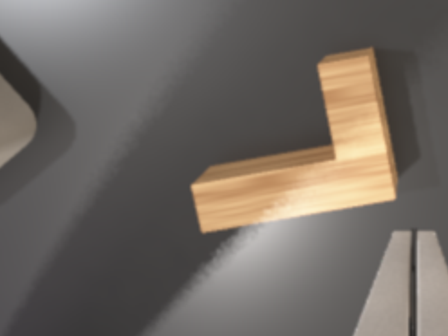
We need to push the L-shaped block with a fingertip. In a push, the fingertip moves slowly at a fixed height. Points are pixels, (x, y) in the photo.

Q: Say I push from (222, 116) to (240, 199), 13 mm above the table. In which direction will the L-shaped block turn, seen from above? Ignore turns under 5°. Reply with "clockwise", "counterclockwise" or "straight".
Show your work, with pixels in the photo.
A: In the photo, it goes mostly down.
The center of mass is at (317, 155).
The push's line passes left of the center of mass.
Pushing down, left of the center of mass, turns it counterclockwise.
Answer: counterclockwise
